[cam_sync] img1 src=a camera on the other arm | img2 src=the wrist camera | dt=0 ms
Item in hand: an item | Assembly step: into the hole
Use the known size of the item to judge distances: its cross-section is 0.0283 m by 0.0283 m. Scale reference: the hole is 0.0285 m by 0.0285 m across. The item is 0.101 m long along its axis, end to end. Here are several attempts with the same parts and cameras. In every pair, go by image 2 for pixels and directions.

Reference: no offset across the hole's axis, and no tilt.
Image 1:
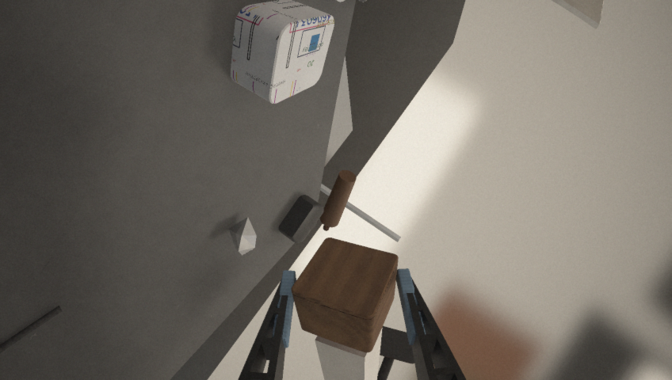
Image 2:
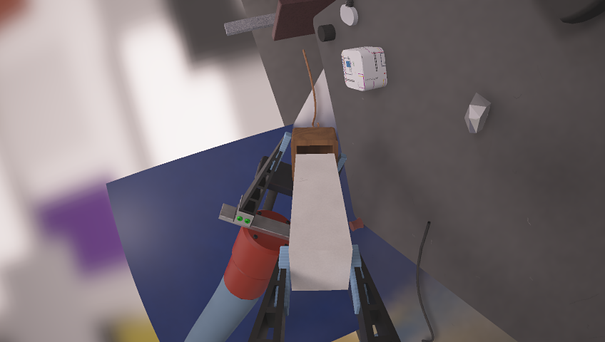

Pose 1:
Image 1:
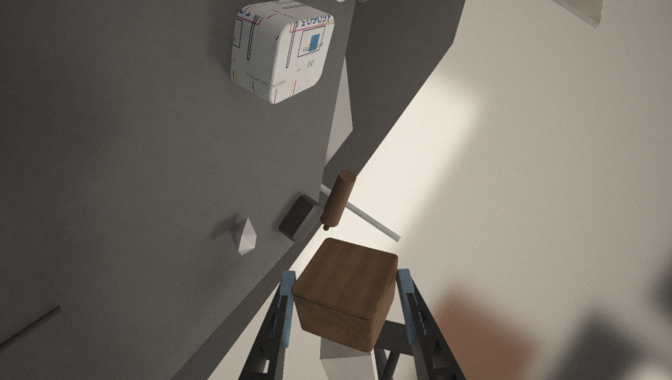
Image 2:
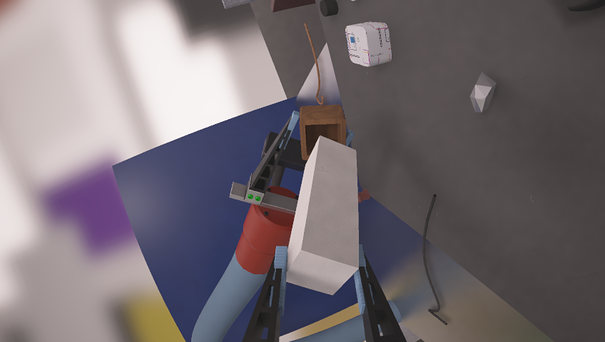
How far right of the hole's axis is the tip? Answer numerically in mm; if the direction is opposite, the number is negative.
+3.5

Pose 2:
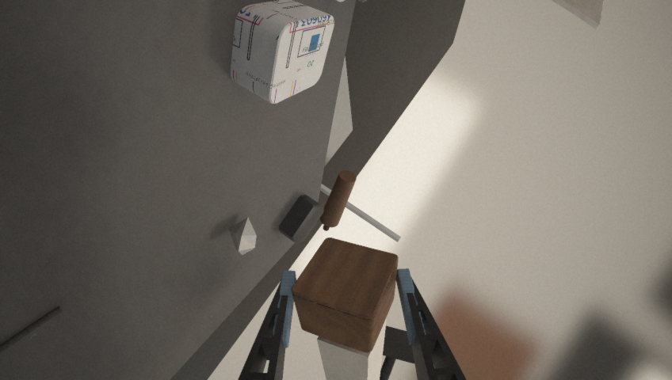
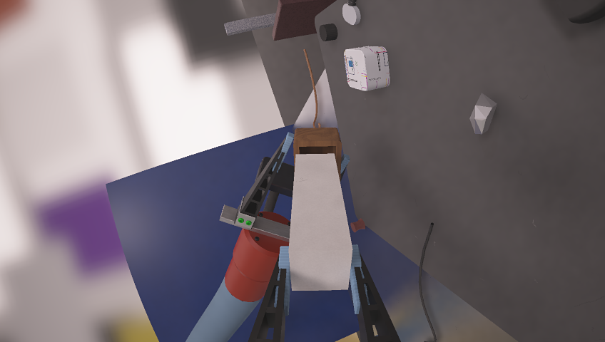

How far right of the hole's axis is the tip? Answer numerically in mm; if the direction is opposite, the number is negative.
-2.2
